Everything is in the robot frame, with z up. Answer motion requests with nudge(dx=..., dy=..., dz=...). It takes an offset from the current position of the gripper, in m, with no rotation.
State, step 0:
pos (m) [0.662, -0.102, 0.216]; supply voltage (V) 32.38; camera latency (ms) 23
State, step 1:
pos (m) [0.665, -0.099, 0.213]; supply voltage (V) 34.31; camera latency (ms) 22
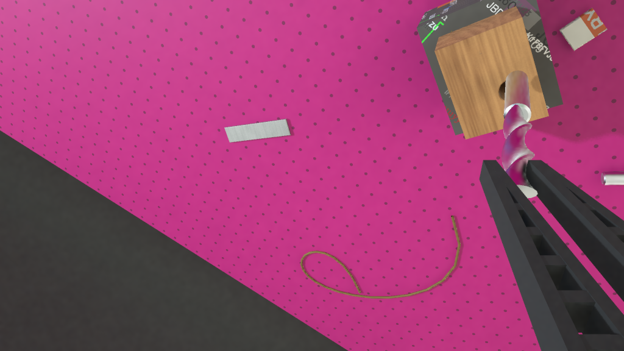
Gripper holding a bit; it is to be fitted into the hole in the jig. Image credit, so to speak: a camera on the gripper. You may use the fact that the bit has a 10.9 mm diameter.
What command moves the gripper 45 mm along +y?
nudge(dx=0.000, dy=0.045, dz=0.000)
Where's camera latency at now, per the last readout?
22 ms
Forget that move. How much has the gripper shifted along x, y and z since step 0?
[0.003, 0.003, -0.003]
